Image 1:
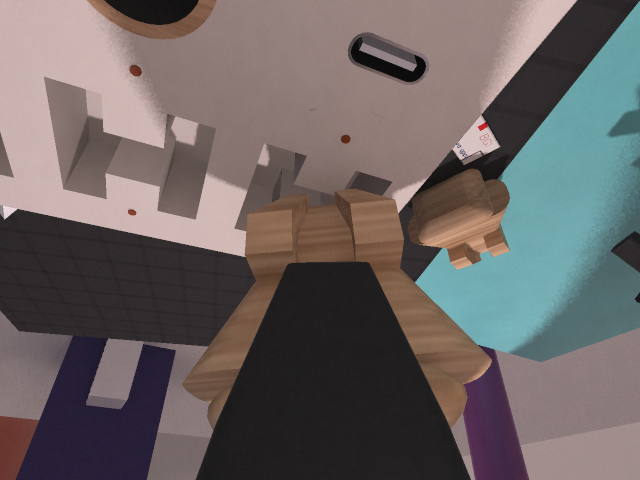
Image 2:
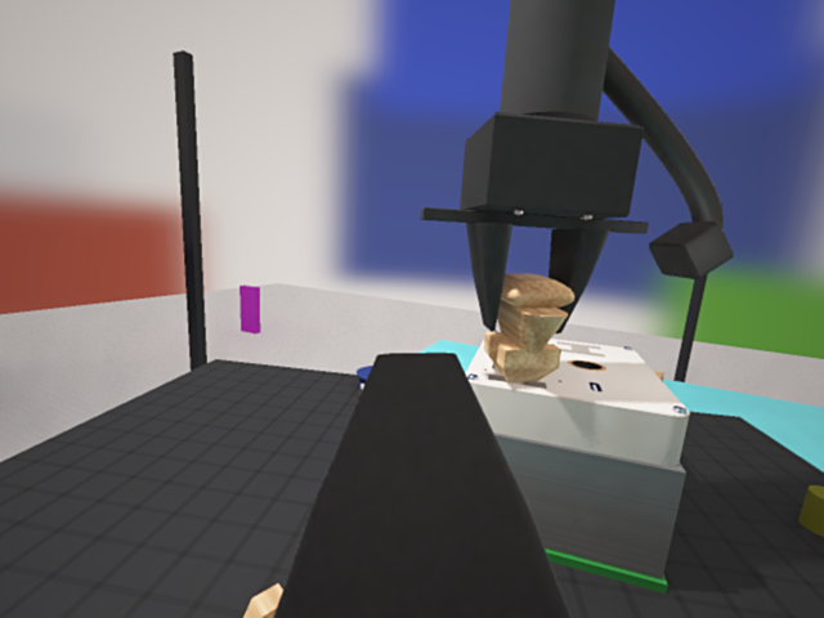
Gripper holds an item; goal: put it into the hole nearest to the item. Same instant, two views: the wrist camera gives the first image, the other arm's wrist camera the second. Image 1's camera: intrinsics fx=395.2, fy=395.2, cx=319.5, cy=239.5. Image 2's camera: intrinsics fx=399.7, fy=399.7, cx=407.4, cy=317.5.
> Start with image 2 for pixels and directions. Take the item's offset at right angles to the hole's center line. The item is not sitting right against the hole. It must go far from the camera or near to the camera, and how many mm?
Far from the camera, by 4.4 mm.
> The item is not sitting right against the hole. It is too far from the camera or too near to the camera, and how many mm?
Too near to the camera, by 4.4 mm.
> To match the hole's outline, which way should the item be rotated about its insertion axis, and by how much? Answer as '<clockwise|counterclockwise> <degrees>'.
clockwise 27
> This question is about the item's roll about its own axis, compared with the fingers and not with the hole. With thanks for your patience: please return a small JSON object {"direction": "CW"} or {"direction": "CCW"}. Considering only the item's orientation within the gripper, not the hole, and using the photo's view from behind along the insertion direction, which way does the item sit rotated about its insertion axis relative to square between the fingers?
{"direction": "CCW"}
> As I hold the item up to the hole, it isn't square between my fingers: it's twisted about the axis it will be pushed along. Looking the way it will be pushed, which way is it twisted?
Counterclockwise
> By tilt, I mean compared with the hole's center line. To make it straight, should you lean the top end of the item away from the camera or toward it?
away
